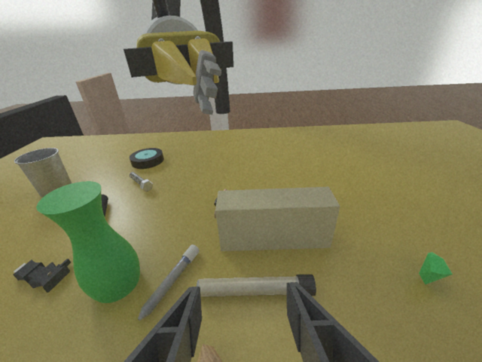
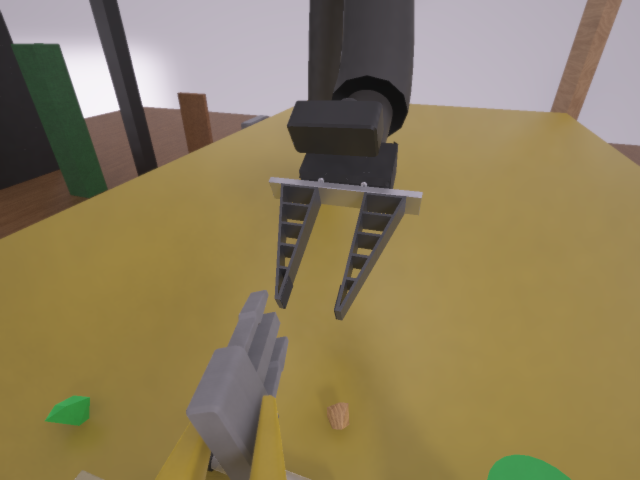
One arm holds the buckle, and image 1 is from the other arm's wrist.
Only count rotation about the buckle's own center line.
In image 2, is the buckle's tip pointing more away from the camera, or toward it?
away

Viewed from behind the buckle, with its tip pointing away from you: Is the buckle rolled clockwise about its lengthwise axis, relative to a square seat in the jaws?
no

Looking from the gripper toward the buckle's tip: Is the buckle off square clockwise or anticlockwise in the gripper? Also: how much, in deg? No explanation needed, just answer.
17° anticlockwise

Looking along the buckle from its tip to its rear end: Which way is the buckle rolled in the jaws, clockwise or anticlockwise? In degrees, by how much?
17° clockwise
